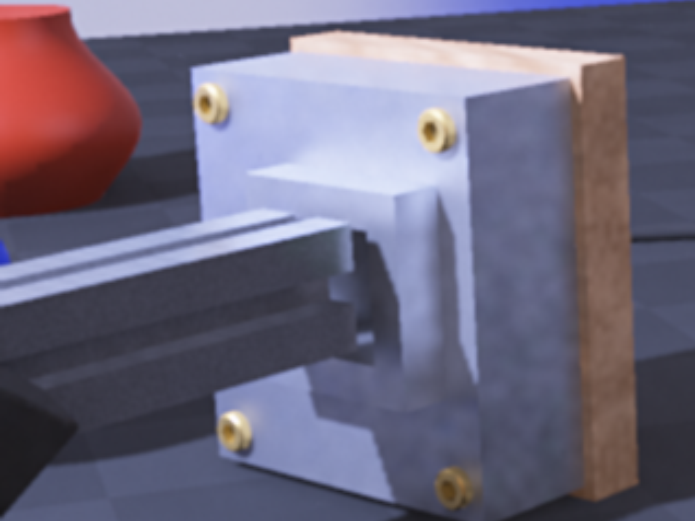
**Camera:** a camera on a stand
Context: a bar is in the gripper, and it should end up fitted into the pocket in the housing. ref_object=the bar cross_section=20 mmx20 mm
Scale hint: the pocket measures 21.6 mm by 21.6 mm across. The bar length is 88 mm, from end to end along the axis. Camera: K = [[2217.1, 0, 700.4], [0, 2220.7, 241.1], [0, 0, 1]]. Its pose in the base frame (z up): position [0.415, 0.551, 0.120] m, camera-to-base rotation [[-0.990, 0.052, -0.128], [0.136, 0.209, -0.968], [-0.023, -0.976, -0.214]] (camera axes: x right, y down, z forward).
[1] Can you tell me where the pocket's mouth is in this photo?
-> (323, 290)
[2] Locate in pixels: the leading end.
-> (309, 279)
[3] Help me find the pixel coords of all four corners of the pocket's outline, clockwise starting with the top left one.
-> (273, 215), (367, 231), (374, 367), (282, 347)
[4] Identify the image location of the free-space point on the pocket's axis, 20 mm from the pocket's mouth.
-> (223, 317)
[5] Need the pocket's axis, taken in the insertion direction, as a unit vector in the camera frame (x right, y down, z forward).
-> [0.62, -0.18, 0.76]
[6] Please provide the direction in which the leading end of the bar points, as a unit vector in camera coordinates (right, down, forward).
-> [0.62, -0.18, 0.76]
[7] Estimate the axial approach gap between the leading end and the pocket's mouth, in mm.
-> 4.0
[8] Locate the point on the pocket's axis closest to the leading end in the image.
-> (304, 295)
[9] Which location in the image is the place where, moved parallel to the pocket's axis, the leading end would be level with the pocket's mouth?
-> (328, 274)
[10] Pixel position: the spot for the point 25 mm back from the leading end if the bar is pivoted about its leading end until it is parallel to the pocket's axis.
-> (180, 312)
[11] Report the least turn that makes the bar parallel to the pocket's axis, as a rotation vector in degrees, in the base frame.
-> [0, 0, 0]
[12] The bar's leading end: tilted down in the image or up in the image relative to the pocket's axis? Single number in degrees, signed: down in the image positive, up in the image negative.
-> 0
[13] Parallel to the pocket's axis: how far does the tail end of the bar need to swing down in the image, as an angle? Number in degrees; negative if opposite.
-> 0
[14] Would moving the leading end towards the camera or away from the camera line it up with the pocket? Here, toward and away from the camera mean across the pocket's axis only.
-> away
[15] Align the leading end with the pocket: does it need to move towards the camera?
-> no
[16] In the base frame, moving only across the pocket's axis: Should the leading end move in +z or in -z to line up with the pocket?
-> -z
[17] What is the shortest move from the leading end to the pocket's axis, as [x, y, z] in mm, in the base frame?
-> [1.0, -1.1, -2.9]
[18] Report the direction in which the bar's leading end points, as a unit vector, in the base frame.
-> [-0.72, -0.69, 0.00]
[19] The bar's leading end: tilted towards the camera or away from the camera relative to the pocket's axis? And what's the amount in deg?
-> 0°
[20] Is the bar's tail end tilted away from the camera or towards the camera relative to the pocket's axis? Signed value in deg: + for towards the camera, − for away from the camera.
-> 0
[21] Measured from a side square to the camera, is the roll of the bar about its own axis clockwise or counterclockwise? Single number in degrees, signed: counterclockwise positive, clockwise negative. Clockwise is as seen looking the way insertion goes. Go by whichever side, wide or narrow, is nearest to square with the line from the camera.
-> -17
